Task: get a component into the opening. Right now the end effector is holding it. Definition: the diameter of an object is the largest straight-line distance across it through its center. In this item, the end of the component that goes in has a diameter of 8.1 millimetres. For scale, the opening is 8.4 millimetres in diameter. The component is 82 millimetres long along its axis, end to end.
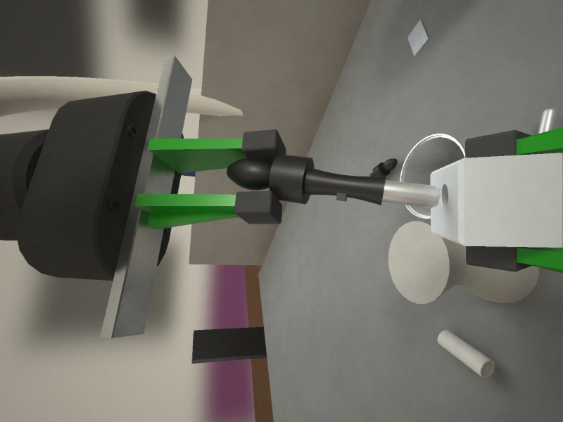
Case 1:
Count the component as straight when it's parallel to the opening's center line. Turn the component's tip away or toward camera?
away
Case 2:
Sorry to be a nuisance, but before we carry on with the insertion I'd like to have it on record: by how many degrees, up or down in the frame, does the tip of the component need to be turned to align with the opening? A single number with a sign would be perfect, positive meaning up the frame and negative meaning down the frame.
+9.6°
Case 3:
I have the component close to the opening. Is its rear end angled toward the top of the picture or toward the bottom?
Top
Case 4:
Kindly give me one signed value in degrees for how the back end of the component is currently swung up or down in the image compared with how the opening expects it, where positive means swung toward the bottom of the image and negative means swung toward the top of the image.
-9.6°
